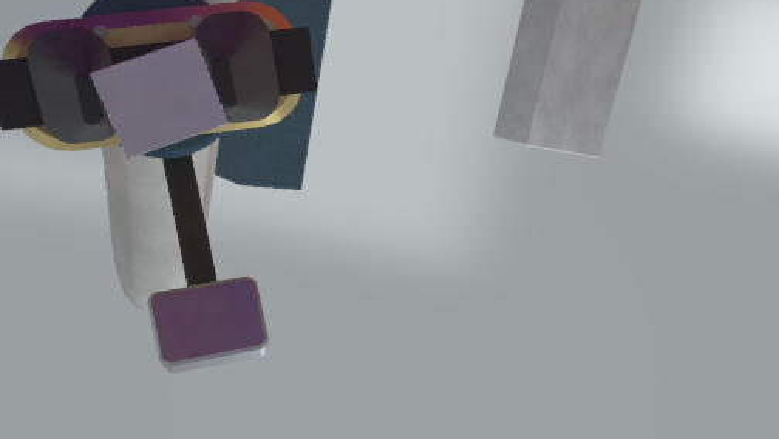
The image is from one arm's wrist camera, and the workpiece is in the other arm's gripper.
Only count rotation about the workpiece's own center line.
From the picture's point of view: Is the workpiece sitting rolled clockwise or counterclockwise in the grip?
Counterclockwise

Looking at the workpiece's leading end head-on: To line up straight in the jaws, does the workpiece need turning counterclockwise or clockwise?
Clockwise
